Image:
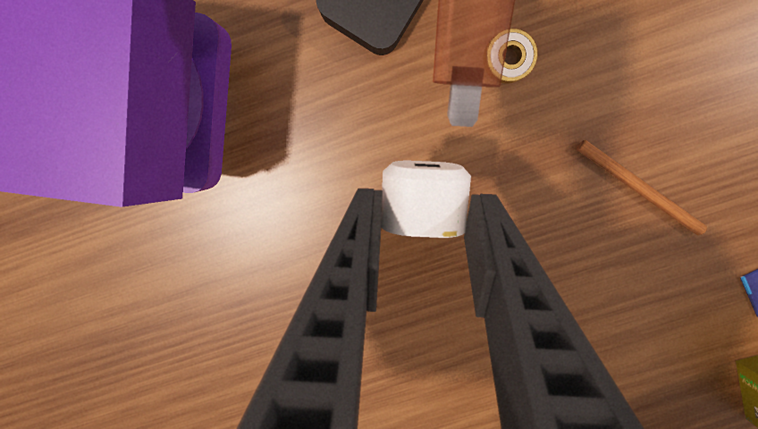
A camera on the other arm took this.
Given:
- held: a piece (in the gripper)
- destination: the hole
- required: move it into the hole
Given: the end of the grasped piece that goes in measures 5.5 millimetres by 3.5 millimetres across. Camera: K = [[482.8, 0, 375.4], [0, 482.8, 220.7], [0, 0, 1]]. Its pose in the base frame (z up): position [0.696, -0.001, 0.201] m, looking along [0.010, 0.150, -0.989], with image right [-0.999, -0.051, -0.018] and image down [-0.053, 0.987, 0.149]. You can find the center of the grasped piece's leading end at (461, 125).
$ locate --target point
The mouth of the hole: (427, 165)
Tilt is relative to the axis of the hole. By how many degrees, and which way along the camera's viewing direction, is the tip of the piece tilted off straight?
5° away from the camera

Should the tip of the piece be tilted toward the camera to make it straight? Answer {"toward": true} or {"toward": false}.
{"toward": true}

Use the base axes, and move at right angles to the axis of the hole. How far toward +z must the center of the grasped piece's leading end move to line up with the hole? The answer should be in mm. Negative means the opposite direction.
-21

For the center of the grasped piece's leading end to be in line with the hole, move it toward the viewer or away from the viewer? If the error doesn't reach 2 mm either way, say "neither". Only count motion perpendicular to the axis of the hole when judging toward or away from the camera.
Away

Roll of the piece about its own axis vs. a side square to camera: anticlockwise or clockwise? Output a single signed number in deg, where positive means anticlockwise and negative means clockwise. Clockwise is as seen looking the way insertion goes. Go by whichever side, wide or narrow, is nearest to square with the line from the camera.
8

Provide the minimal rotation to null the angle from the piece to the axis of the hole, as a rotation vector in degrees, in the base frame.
[5, 0, 1]

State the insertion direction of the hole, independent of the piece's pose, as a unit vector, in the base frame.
[-0.01, 0.99, -0.14]

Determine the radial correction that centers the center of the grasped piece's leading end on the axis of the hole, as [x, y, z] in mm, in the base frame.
[4.2, -3.0, -21.0]

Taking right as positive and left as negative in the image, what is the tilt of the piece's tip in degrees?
-2°

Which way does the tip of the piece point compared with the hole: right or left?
Left
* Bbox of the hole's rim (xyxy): [414, 163, 440, 167]
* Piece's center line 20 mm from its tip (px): (474, 14)
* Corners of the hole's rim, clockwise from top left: (414, 163), (439, 164), (440, 167), (414, 166)
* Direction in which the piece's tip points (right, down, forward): [-0.06, 0.93, 0.37]
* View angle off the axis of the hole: 80°
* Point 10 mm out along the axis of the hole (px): (430, 124)
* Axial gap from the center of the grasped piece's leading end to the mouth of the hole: 12 mm
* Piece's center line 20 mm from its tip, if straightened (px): (471, 15)
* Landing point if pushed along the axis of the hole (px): (455, 184)
